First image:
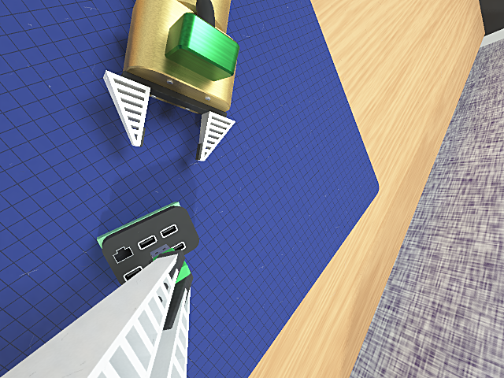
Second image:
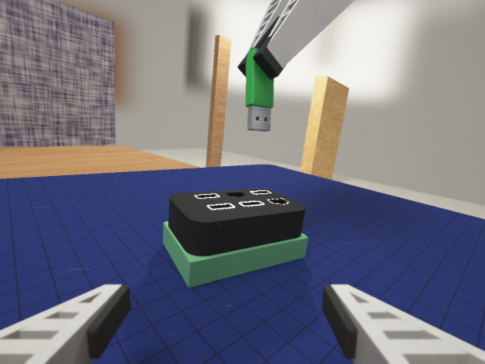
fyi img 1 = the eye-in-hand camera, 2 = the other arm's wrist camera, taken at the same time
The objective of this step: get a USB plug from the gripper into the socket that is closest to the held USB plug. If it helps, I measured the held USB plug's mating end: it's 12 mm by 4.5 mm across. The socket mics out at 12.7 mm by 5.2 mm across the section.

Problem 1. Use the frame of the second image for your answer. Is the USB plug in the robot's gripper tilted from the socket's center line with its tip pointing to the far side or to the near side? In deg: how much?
near side, 8°
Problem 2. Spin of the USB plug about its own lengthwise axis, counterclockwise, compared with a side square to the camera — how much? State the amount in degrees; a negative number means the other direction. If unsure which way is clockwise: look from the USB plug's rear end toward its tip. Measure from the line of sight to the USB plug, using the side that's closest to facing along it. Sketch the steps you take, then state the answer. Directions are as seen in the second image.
Across its tip, its midline runs from [249, 129] to [268, 131]
Square to the camera, that would run from [247, 130] to [270, 130]
So it's rolled about 35° counterclockwise
So: +35
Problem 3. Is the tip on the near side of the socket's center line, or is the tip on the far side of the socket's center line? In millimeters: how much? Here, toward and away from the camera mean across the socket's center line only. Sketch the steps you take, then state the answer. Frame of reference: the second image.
The second image: tip at [258, 130], socket at [251, 203]
The first image: tip at [159, 250], socket at [147, 242]
Let g be the gap along the axis, d the offset away from the second image's camera, and s the offset to the right in the second image
s ≈ -0.8 mm
In the second image it looks 38.7 mm out along the axis: 0.95 g + 0.31 d = 38.7
In the first image it looks 1.9 mm across the axis (right is positive): -0.76 d - 0.65 s = 1.9
Solving: g = 41.3 mm, d = -1.8 mm
So: near side, 1.8 mm
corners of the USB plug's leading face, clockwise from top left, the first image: [149, 252], [166, 243], [168, 248], [152, 257]
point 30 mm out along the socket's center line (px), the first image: [154, 249]
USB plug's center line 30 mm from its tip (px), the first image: [173, 268]
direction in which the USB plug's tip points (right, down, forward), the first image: [-0.61, -0.14, 0.78]
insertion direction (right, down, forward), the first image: [-0.56, 0.02, 0.83]
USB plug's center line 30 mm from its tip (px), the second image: [260, 72]
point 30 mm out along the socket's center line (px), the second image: [257, 151]
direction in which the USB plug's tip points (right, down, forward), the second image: [-0.02, 1.00, 0.08]
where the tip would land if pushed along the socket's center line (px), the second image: [250, 204]
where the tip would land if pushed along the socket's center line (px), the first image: [149, 240]
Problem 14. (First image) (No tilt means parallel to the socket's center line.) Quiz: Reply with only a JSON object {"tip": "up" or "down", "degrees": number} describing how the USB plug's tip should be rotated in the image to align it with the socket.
{"tip": "down", "degrees": 9}
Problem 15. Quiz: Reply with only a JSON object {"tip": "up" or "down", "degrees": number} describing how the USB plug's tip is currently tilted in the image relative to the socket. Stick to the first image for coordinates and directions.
{"tip": "up", "degrees": 9}
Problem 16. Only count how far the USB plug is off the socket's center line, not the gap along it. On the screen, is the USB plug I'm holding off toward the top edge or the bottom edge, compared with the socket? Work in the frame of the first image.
top
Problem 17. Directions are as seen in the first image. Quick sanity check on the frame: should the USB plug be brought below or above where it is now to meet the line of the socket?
Below
